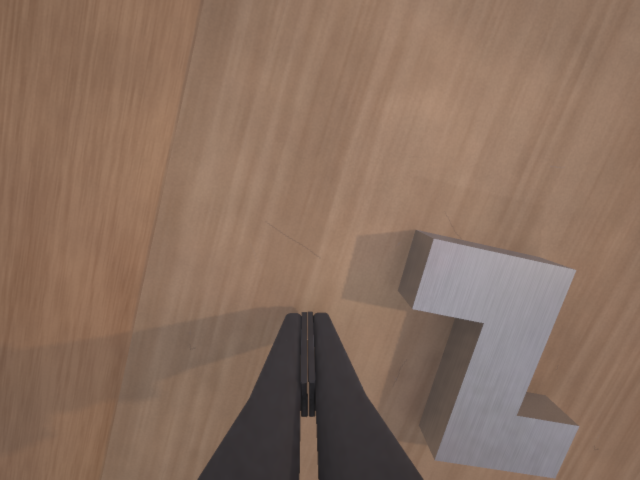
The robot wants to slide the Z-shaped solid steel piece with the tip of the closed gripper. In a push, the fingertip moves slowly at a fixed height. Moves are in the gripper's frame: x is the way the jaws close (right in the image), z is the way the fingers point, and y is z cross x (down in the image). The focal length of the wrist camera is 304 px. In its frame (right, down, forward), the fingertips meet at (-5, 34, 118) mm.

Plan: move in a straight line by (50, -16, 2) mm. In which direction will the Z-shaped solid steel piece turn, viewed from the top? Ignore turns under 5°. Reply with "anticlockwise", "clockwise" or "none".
clockwise
